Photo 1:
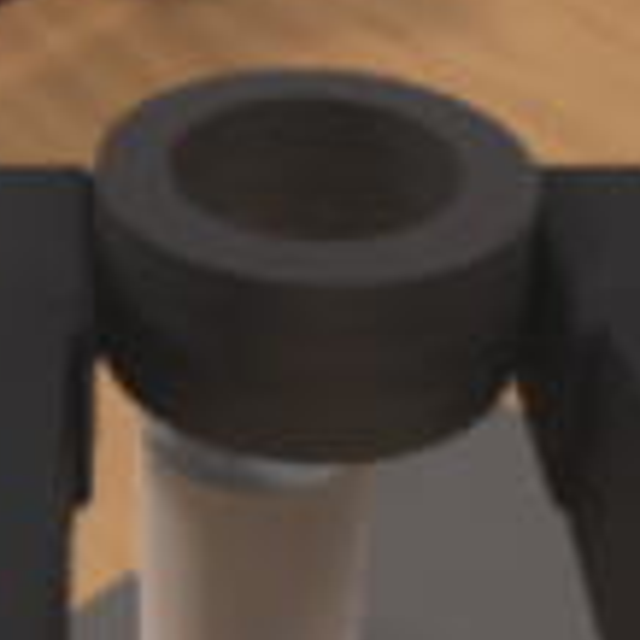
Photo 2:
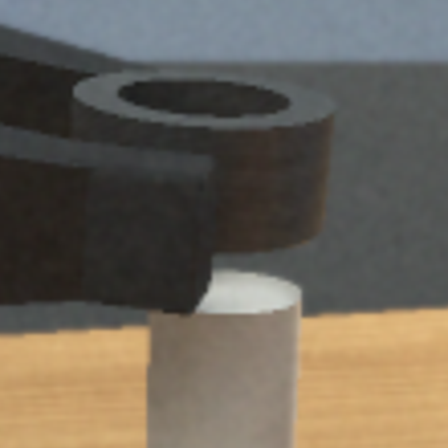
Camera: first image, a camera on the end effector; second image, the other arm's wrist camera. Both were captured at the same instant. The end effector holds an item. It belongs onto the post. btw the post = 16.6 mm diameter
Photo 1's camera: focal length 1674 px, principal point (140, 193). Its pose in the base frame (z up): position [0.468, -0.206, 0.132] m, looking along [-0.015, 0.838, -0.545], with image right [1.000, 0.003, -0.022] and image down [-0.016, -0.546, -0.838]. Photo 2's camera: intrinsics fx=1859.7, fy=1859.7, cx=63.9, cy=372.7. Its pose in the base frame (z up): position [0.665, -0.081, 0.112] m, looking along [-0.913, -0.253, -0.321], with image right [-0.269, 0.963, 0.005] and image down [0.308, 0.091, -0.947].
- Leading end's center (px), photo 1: (304, 335)
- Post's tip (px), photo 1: (253, 410)
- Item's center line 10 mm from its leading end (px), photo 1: (312, 204)
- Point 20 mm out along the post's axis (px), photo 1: (257, 167)
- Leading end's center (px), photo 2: (194, 217)
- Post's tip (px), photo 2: (225, 291)
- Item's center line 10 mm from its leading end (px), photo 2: (201, 124)
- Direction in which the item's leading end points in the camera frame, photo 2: [-0.05, 0.93, 0.35]
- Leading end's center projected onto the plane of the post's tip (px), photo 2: (192, 297)
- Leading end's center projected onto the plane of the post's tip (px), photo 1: (300, 438)
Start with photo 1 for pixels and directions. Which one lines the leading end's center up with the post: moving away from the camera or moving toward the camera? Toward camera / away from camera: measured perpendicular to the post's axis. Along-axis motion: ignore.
Away
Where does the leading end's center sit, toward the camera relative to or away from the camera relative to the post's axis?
Toward
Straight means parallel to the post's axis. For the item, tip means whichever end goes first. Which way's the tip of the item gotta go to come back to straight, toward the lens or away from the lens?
Away
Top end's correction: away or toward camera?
toward
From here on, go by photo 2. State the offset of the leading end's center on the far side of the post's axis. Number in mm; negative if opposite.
-2
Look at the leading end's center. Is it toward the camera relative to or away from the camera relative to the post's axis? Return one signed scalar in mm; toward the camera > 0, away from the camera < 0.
2
